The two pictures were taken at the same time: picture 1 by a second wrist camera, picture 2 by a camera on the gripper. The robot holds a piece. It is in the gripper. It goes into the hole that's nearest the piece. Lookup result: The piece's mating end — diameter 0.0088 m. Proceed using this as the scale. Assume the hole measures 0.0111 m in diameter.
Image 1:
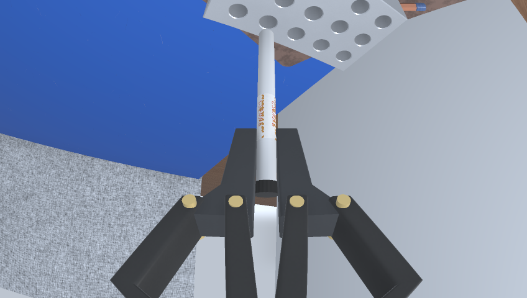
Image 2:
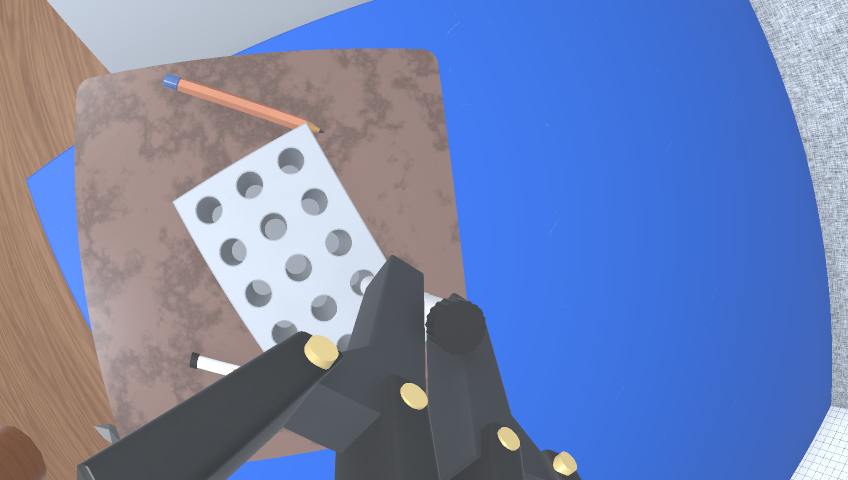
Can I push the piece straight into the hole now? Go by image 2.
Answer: Yes. It's lined up and straight, so guide it straight in.
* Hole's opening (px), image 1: (268, 22)
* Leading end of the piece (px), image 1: (266, 33)
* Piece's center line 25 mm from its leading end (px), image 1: (266, 65)
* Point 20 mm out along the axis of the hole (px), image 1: (267, 44)
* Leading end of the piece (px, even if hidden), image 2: (370, 286)
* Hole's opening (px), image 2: (363, 283)
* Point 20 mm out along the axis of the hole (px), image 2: (373, 287)
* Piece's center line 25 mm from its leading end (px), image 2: (383, 292)
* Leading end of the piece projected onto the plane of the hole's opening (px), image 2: (365, 283)
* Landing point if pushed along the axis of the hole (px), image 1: (266, 22)
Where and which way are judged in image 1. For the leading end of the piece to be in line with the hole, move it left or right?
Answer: Right
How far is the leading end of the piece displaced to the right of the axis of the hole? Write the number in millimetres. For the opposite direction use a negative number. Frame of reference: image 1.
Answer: -1
